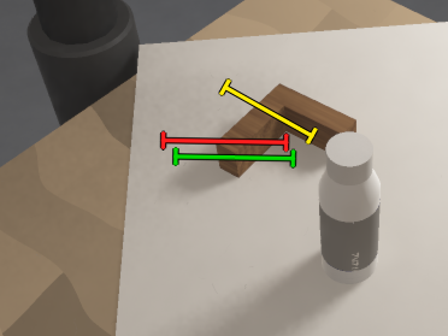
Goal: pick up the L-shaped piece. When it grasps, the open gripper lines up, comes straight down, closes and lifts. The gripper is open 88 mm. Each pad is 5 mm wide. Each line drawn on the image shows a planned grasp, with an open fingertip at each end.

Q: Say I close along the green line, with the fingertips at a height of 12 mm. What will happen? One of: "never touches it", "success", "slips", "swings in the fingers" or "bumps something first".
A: success
